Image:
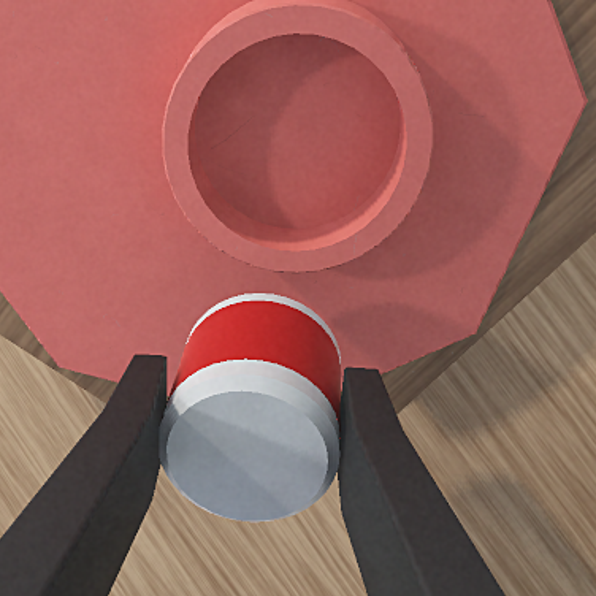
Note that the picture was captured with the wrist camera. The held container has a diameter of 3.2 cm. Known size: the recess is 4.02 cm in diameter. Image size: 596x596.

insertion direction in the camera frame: [0.08, -0.52, 0.85]
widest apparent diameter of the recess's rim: 220 px
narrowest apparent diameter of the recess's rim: 215 px
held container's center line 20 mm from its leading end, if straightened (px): (258, 412)
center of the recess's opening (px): (295, 149)
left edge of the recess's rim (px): (187, 143)

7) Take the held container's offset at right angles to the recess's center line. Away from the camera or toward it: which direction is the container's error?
Away from the camera.
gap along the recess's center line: 4 mm
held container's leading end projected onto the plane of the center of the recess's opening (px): (263, 348)
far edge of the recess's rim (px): (288, 250)
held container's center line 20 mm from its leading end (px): (254, 412)
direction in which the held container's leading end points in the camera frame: [0.12, -0.53, 0.84]
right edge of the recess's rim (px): (405, 155)

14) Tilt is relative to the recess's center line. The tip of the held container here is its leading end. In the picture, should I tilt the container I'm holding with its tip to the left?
Yes

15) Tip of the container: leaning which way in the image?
Right
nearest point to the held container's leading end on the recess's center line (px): (295, 156)
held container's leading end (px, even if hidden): (263, 358)

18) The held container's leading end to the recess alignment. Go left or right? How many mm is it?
4 mm right

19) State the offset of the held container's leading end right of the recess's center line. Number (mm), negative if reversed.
-4
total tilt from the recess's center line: 2°
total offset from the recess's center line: 43 mm
